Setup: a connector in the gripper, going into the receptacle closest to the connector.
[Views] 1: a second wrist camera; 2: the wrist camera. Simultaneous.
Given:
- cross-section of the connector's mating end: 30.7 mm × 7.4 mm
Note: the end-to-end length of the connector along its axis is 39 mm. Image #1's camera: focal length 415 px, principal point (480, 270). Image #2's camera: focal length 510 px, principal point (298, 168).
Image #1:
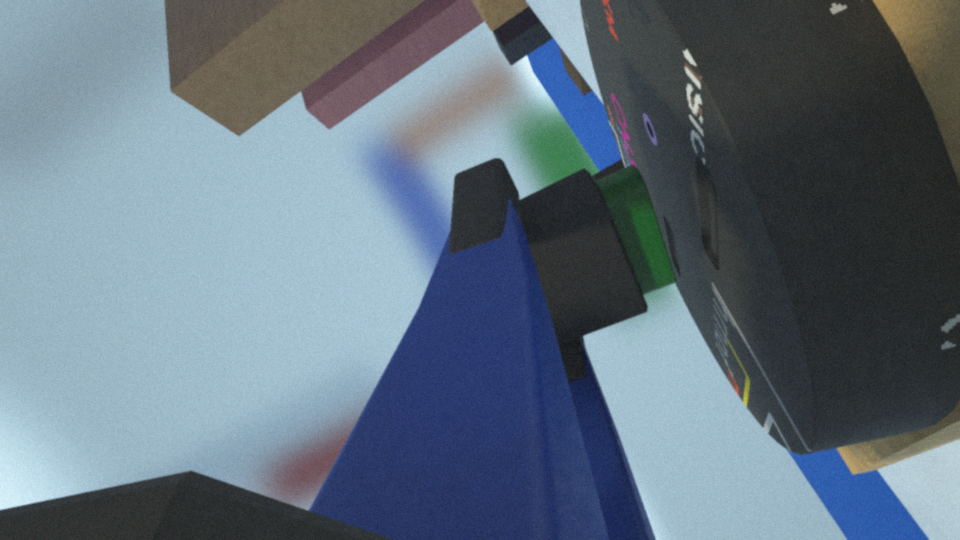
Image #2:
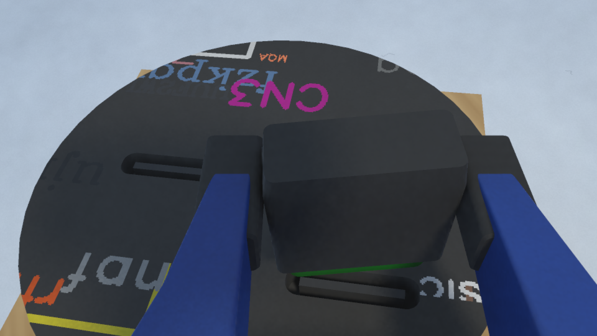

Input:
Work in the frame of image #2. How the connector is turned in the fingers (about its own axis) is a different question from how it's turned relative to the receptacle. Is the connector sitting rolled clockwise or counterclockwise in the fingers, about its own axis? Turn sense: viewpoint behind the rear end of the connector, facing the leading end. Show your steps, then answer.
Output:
Across its leading end, its midline runs from (286, 262) to (423, 251)
Square in the fingers, that would run from (286, 259) to (424, 255)
So it's rolled about 4° counterclockwise
Final answer: Counterclockwise
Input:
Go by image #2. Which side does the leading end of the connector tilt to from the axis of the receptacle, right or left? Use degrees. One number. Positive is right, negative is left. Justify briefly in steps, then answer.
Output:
Leading end at (354, 257)
30 mm back along its center line: (359, 176)
If it were straight, that would be at (362, 172)
The difference has a component of 1.9 px left
At about 5.73 px/mm, that's 1.9 / 5.73 = 0.3 mm
Its rear end leans asin(0.3 / 30) = 1° that way, so its leading end points right
Final answer: 1
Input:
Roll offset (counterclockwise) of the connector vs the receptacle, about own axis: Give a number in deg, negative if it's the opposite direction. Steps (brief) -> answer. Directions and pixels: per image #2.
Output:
Across its leading end, its midline runs from (286, 262) to (423, 251)
Matched to the receptacle, that would run from (287, 249) to (425, 265)
So it's rolled about 13° counterclockwise
Final answer: 13
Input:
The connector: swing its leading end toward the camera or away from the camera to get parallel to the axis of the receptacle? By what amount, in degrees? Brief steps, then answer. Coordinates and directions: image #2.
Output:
If it were straight, the connector would be seen about 30° from end-on
It's seen about 28° from end-on
Its rear end leans 30 - 28 = 2° toward the camera, so its leading end points away from the camera
Final answer: Toward, 2°
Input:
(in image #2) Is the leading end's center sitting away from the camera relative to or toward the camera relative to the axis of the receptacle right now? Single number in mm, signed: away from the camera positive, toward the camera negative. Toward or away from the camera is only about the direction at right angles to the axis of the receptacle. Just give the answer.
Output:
2.7
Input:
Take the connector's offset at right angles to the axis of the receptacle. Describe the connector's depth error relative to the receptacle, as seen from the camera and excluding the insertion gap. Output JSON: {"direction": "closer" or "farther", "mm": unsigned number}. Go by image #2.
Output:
{"direction": "farther", "mm": 2.7}
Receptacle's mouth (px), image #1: (708, 220)
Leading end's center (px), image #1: (656, 227)
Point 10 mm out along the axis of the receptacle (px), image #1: (655, 240)
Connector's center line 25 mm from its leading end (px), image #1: (542, 276)
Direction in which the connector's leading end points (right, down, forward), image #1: [0.87, -0.40, -0.28]
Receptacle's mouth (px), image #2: (351, 286)
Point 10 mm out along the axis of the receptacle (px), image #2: (353, 265)
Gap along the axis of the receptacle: 8.8 mm
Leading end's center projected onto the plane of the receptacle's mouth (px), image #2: (353, 275)
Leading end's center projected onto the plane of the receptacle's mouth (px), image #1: (701, 210)
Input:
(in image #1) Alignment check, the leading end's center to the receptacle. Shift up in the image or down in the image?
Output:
Down
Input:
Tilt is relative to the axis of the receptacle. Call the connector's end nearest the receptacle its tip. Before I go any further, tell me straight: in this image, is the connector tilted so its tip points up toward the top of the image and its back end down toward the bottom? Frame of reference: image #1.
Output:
Yes
